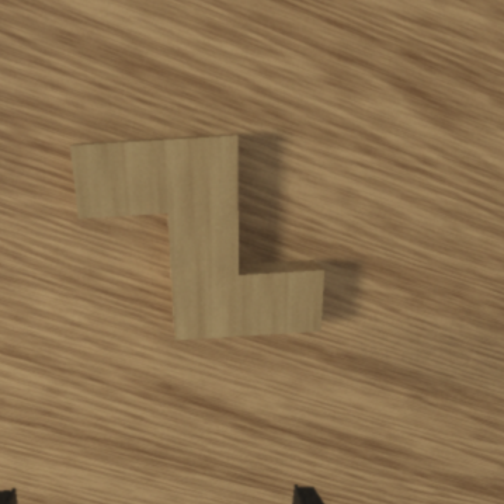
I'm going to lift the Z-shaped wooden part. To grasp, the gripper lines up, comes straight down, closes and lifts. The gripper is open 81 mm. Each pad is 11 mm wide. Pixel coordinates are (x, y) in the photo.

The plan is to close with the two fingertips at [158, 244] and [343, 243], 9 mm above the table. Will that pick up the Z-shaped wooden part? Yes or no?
Yes
